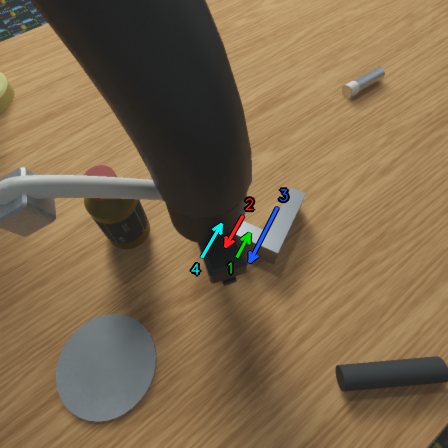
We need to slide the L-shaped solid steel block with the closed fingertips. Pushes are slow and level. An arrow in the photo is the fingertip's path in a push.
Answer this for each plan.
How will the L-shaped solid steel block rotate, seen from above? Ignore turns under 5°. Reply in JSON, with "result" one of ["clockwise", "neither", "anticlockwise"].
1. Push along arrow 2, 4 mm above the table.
{"result": "anticlockwise"}
